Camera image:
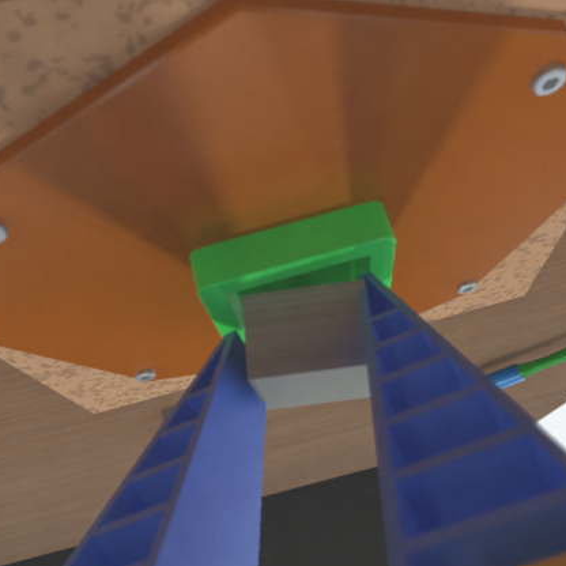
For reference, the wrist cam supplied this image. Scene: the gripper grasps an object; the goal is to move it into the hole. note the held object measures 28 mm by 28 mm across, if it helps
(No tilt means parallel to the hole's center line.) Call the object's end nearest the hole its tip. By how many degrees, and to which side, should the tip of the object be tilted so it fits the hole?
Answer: 9° to the left
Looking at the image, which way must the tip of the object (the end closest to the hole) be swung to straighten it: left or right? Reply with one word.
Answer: left
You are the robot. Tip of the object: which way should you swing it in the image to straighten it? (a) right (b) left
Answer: b
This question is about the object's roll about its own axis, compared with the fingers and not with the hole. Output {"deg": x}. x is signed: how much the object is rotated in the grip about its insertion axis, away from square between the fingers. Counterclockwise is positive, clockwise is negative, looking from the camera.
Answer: {"deg": -15}
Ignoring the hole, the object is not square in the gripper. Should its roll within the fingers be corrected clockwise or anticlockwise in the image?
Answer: Anticlockwise
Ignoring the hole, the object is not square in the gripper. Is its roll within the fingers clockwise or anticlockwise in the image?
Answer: Clockwise
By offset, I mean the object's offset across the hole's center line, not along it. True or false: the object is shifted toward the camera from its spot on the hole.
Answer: True
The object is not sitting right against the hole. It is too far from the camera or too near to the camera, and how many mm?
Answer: Too near to the camera, by 2.3 mm.
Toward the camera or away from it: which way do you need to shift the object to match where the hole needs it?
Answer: Away
